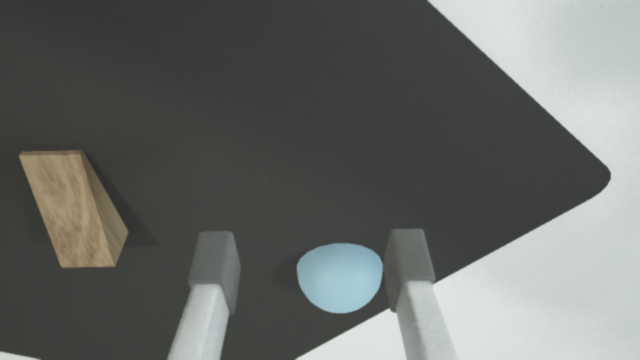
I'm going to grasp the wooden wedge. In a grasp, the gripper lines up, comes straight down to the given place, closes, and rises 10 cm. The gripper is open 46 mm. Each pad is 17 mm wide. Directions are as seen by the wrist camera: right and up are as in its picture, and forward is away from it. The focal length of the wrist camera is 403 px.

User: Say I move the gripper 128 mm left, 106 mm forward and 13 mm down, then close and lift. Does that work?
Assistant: Yes
